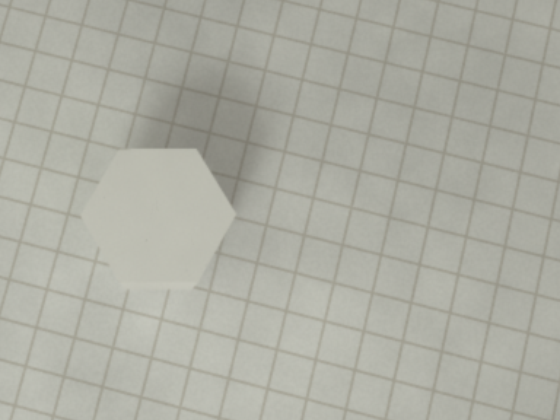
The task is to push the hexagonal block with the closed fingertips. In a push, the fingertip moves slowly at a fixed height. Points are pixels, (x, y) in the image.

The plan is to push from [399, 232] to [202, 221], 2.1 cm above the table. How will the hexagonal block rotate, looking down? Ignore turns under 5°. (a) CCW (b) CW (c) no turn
c
